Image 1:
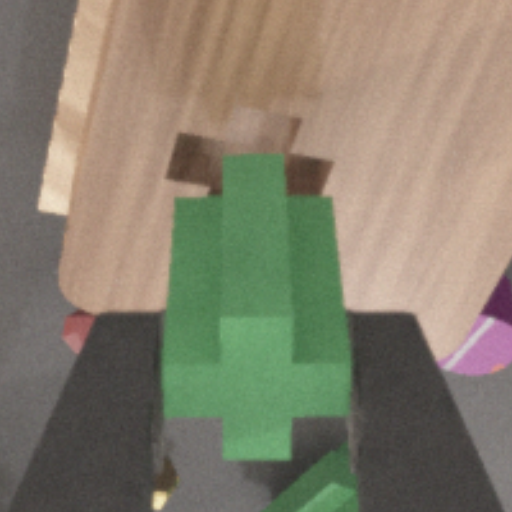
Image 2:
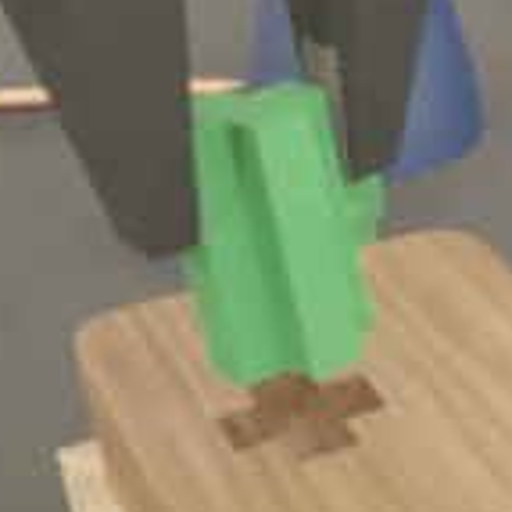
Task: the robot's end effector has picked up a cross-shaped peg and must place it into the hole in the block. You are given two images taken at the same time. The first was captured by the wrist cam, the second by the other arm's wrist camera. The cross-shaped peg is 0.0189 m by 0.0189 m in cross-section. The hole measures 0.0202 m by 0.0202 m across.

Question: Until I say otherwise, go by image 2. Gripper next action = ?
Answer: Swing the cross-shaped peg's rear end 5 deg to the right and 10 deg nearer to the camera, pivoting on its tip. Roll it 14 deg clockwise, as seen from its rear end. Move the cross-shaped peg 0.0005 m to the left. Then push it straight in.
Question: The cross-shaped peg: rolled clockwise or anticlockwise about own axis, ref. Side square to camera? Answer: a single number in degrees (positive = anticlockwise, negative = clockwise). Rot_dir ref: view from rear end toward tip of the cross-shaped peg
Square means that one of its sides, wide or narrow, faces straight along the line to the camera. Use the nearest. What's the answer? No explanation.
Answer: 28
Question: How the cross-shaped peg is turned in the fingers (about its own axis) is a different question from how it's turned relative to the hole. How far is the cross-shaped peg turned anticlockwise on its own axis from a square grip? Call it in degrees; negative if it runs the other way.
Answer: 0
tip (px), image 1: [253, 220]
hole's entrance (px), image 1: [249, 170]
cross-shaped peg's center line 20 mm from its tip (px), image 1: [255, 325]
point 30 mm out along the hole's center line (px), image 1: [248, 360]
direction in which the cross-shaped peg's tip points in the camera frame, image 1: [-0.01, -0.51, 0.86]
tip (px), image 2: [296, 351]
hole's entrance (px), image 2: [300, 412]
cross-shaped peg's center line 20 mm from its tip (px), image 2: [257, 194]
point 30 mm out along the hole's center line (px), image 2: [268, 195]
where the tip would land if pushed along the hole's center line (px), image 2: [304, 410]
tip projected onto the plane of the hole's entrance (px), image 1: [253, 170]
